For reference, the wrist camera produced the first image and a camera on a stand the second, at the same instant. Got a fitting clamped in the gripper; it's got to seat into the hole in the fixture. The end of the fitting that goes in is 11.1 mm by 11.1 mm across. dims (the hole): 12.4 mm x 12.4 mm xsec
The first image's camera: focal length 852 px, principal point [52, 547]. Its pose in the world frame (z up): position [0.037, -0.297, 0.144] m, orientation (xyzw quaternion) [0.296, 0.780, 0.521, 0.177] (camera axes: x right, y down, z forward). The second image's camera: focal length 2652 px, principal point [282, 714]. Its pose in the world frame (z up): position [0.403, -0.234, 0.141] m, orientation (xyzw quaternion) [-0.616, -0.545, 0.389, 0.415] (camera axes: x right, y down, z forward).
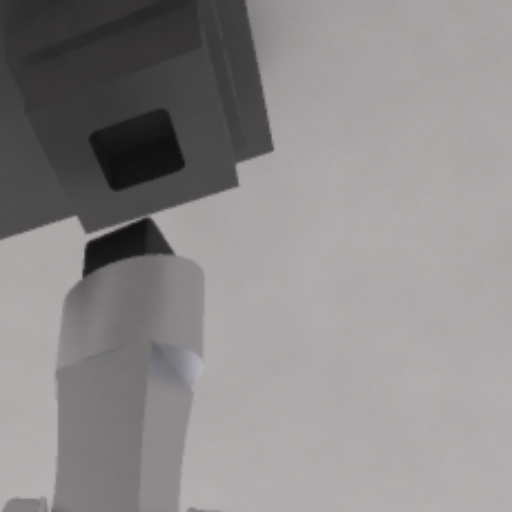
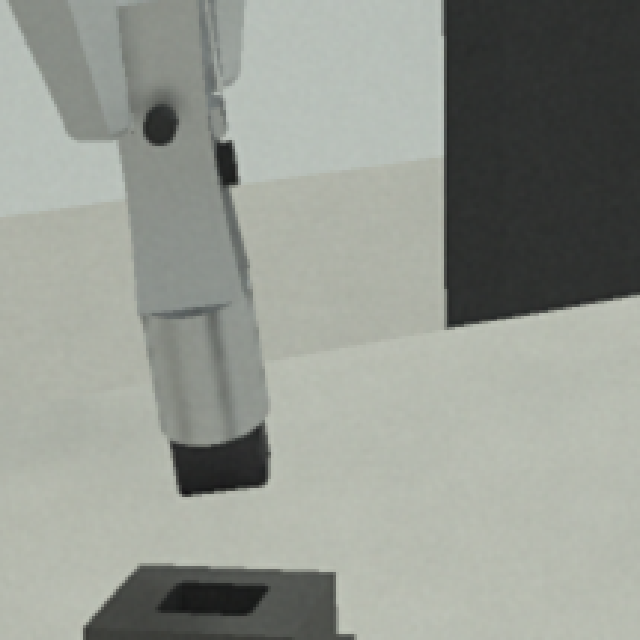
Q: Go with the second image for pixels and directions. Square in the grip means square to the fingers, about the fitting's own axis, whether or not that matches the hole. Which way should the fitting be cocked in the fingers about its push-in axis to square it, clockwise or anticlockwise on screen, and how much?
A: clockwise, 30.9°

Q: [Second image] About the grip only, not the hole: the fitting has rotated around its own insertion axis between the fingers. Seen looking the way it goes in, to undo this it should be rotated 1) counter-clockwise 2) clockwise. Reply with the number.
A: 2

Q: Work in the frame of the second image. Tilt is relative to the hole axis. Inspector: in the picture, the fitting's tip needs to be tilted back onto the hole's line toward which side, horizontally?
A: Left

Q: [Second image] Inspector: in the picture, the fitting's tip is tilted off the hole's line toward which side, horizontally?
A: Right

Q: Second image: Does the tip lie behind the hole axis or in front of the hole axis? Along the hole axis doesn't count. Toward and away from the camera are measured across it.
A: in front

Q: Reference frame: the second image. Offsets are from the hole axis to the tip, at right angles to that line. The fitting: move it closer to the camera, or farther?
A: Farther

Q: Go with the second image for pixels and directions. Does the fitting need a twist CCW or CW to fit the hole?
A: It needs an 11.0° twist CW.

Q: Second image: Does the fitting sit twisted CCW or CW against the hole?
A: It sits twisted 11.0° CCW.

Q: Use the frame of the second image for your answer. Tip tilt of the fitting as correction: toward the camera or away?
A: As correction, the tip should be tilted 4.0° toward the camera.

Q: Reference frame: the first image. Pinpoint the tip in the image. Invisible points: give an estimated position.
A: [134, 253]

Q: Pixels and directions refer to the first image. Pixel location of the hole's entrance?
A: [137, 151]

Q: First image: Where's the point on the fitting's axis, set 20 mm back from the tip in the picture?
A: [127, 359]

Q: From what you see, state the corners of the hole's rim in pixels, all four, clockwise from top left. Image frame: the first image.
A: [86, 134], [166, 105], [186, 168], [112, 193]

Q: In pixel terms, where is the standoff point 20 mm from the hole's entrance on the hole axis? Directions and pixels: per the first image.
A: [147, 253]

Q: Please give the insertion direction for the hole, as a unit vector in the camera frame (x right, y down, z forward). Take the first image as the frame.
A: [-0.03, -0.92, 0.39]

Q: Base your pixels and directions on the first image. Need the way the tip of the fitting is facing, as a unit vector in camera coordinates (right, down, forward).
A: [0.09, -0.89, 0.44]

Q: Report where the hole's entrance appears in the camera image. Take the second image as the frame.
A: [213, 598]

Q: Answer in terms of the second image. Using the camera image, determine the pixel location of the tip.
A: [225, 477]

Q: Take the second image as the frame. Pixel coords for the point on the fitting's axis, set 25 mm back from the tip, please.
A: [192, 280]

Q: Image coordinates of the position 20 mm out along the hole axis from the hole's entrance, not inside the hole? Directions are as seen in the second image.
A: [207, 444]

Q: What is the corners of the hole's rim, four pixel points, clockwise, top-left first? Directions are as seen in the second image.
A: [178, 581], [272, 585], [249, 616], [152, 612]

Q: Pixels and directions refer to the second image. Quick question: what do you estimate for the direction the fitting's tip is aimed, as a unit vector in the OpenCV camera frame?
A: [0.14, 0.90, 0.42]

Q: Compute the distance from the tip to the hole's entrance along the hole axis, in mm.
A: 16.7

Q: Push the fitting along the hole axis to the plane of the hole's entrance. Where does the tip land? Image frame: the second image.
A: [229, 606]

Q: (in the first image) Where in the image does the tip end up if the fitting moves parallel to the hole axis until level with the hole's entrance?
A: [126, 170]

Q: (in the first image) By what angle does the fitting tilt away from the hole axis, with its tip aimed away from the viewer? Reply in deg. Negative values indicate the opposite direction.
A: 4.3

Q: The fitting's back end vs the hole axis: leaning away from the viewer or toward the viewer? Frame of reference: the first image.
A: toward
